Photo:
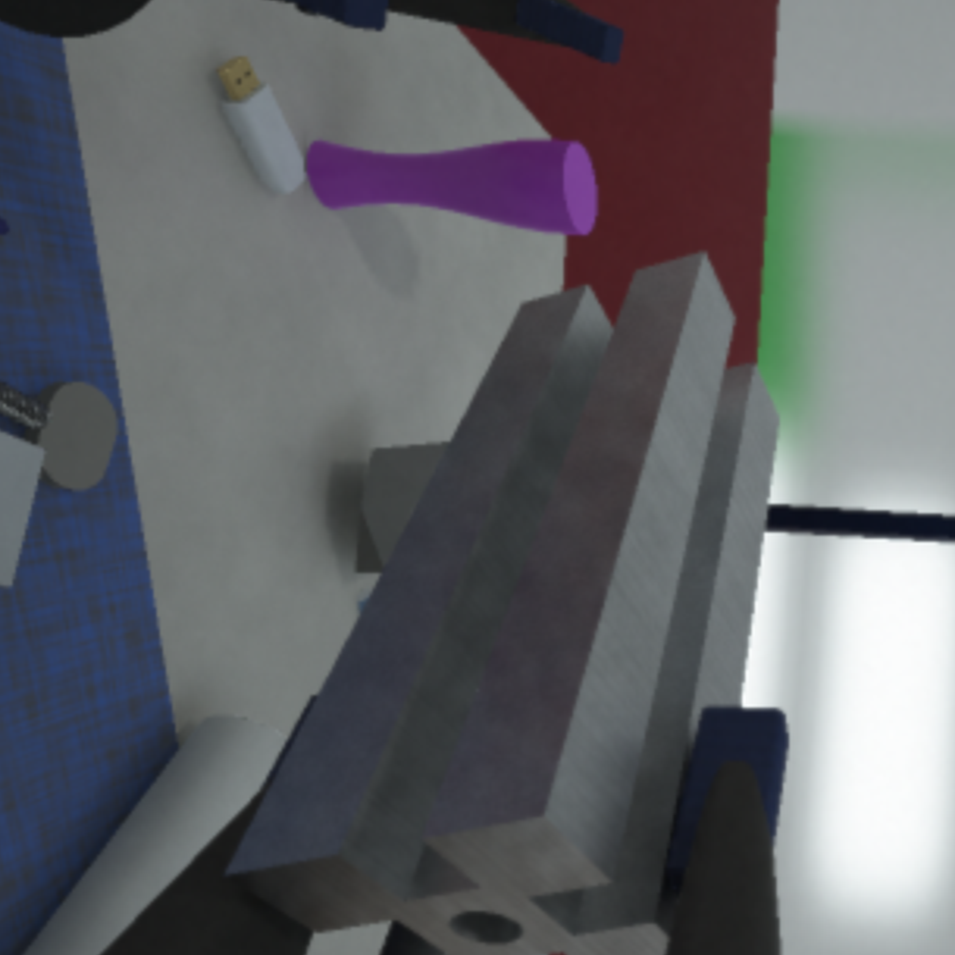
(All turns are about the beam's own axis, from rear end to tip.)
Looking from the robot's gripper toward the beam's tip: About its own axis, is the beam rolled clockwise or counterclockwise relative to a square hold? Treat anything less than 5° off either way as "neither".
counterclockwise
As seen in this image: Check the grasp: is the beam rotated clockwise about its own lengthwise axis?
no
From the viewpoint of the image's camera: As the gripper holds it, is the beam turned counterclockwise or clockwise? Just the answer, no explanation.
counterclockwise
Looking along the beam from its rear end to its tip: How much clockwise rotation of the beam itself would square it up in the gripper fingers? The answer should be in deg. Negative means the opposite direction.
16.2
